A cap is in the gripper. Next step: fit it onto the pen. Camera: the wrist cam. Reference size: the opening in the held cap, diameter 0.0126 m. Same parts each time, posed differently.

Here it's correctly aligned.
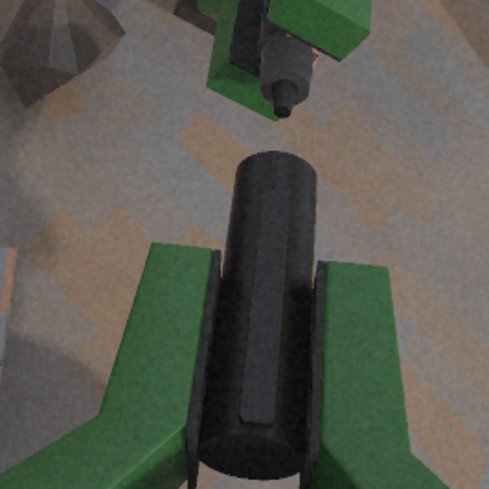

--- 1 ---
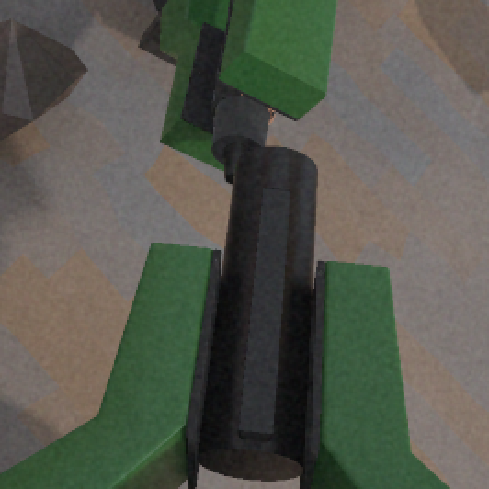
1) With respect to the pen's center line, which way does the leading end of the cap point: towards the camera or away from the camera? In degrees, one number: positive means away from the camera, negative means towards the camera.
-4
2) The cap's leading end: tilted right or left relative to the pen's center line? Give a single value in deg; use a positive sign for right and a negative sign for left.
0
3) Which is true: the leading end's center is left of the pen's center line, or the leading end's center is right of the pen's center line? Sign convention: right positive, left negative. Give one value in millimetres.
+7.5
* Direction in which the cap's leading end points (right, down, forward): [0.10, -0.74, 0.66]
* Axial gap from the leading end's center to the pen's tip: 2.3 mm

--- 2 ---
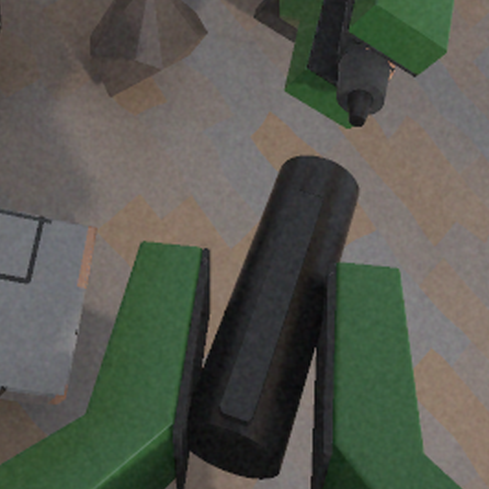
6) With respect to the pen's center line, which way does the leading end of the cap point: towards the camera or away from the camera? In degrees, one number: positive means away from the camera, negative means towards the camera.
0
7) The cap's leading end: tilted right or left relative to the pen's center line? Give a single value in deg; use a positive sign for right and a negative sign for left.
+7
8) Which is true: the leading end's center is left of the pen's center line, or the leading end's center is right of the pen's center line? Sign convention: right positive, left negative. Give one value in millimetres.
-5.1
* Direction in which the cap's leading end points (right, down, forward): [0.32, -0.64, 0.70]
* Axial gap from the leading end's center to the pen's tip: 22.8 mm
